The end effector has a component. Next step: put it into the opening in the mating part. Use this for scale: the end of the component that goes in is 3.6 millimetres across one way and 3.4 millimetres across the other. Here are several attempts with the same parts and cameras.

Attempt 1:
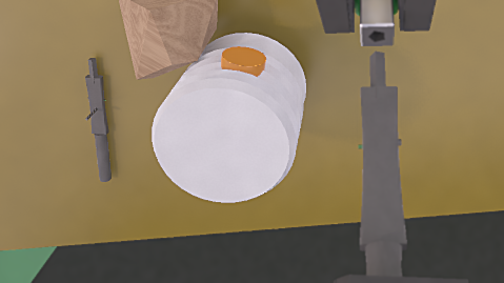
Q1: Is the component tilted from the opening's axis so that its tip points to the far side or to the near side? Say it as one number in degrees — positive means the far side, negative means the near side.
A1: 0

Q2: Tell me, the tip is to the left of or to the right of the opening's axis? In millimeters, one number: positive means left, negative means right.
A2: 0

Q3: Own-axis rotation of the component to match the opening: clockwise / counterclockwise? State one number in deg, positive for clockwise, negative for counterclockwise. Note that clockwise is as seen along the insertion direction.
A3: 0

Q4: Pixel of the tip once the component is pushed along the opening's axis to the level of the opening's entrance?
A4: [377, 36]

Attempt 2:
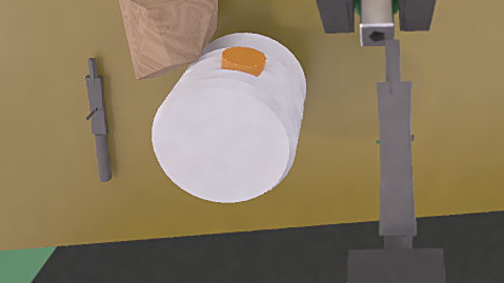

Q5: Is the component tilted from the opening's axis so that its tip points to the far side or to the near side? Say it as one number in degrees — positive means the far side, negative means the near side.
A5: -30

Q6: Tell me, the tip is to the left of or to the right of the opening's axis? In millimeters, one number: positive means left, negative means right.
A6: -4

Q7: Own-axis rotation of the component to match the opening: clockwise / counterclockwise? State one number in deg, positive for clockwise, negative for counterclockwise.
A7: 6

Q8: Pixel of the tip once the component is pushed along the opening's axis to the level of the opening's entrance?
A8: [392, 35]

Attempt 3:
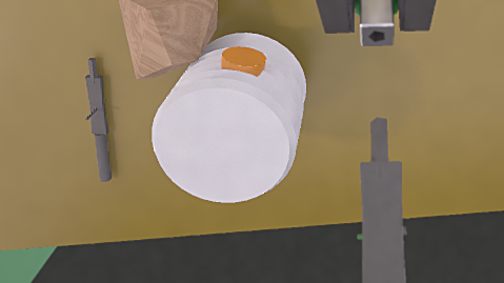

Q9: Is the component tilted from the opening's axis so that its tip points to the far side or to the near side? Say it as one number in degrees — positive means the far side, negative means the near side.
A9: 0

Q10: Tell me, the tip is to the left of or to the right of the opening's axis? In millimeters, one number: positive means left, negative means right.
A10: 0

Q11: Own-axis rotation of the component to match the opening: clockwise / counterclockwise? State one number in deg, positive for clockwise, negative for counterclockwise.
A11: 0

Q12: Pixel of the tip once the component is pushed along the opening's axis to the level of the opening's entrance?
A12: [377, 36]

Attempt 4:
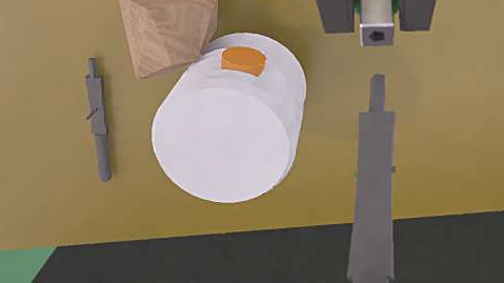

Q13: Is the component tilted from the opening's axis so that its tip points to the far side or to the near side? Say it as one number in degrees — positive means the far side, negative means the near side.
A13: -3

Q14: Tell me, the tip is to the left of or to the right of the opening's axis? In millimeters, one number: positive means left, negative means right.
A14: 0

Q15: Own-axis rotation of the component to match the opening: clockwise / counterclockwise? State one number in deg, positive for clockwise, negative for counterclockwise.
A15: 7

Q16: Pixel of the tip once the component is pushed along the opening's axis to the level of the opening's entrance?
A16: [377, 46]

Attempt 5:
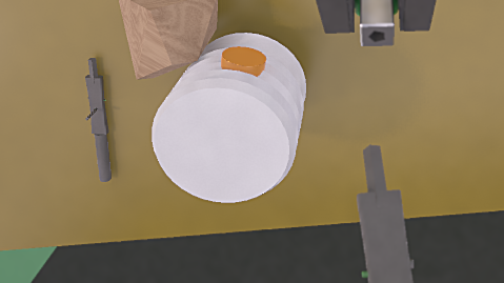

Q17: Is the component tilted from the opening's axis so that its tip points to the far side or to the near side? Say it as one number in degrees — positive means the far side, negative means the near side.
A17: 3

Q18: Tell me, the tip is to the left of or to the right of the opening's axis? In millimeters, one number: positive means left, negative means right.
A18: 2

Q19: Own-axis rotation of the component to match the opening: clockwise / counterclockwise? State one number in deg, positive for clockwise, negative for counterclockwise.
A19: -3

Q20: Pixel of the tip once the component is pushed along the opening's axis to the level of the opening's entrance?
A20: [370, 36]

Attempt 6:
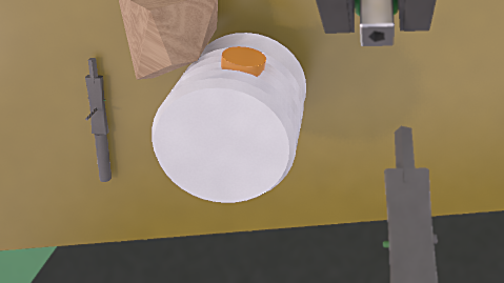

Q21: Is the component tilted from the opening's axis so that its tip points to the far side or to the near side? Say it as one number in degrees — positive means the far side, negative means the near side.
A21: 9

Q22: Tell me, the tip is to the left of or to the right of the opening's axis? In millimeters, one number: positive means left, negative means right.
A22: -5

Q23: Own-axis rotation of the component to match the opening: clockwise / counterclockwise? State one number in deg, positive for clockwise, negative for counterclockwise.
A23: 0

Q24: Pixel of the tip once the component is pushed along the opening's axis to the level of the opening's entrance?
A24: [397, 28]

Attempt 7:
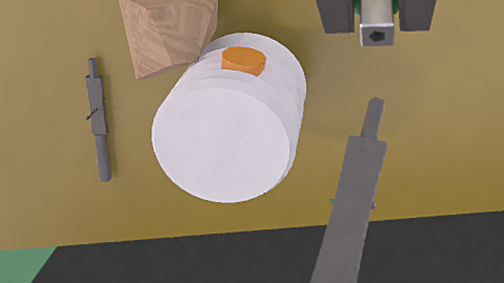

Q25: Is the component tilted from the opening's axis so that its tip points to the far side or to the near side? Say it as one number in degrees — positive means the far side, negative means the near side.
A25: -3

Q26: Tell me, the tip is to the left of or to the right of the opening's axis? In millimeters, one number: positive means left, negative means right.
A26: 0

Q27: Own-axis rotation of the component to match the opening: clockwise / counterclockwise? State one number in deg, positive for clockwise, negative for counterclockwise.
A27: 0

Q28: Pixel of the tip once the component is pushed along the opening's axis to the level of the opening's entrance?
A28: [376, 40]

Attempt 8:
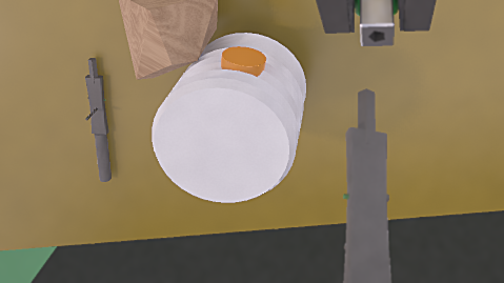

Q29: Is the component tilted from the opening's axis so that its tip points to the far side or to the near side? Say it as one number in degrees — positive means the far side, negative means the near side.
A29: 0

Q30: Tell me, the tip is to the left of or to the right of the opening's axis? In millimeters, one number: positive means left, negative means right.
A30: 3

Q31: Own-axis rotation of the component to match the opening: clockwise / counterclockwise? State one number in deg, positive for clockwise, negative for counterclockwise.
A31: -21

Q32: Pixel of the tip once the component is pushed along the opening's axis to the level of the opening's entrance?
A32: [365, 32]
